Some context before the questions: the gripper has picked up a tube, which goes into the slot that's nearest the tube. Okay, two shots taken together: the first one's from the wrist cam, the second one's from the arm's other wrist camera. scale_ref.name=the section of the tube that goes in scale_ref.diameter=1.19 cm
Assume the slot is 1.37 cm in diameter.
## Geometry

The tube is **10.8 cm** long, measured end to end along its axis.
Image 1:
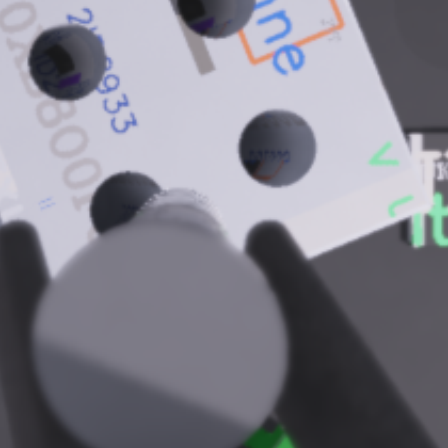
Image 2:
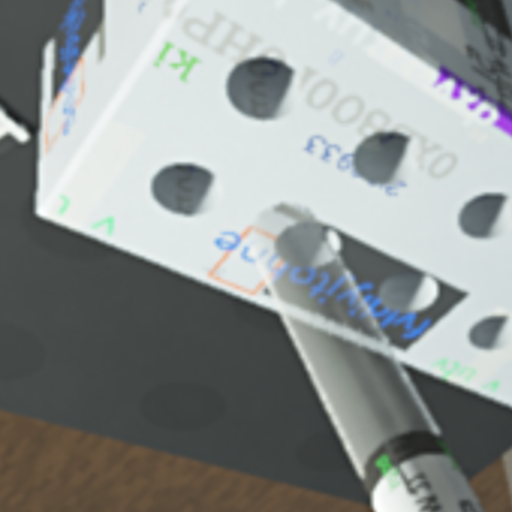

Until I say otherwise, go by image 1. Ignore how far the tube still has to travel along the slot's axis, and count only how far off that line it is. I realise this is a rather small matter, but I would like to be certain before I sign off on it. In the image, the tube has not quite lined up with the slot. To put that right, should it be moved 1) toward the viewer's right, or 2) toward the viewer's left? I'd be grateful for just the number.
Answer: 1
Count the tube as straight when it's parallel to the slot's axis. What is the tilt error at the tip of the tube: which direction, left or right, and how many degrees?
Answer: Right, 16°
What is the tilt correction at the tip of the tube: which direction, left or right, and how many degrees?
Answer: Left, 16°
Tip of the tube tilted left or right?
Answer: Right
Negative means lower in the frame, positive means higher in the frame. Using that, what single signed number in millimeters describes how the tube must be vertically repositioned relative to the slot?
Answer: +1.1 mm
